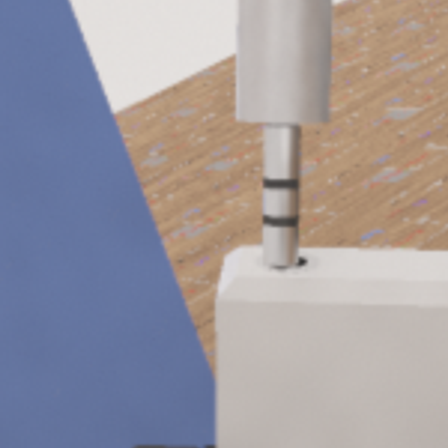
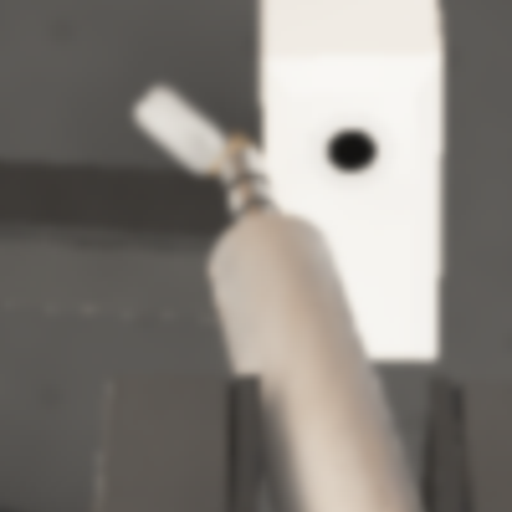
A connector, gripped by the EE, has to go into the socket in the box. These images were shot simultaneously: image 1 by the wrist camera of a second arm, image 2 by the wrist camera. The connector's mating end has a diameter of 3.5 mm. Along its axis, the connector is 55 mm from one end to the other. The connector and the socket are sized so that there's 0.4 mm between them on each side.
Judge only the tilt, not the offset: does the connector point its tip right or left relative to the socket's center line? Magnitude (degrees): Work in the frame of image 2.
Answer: 10° left
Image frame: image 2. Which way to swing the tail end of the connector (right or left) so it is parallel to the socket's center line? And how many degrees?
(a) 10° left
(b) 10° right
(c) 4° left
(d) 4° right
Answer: a
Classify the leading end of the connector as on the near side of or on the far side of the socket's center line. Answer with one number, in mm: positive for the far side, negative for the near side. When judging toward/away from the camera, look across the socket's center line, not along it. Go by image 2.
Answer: -0.3
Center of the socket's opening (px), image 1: [287, 261]
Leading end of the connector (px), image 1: [280, 267]
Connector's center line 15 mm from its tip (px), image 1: [283, 109]
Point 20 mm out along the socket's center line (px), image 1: [290, 65]
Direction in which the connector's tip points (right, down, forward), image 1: [-0.02, 0.95, 0.31]
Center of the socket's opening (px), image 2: [351, 150]
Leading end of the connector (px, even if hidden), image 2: [241, 163]
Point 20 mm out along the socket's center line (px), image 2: [357, 300]
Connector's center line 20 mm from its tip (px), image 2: [286, 312]
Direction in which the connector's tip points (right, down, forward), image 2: [-0.16, -0.61, 0.78]
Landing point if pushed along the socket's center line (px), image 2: [242, 147]
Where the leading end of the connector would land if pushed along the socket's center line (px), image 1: [280, 289]
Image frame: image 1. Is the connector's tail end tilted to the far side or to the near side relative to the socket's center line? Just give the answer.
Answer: Far side
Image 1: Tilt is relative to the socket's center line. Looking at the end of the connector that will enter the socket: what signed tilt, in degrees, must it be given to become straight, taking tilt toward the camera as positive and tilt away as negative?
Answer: -10°
